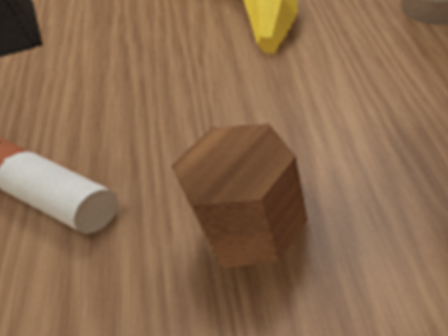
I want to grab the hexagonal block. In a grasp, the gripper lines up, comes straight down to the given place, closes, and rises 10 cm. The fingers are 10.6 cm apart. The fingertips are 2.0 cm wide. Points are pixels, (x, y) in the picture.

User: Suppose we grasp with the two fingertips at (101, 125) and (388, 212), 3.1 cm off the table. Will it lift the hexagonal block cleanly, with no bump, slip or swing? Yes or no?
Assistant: Yes
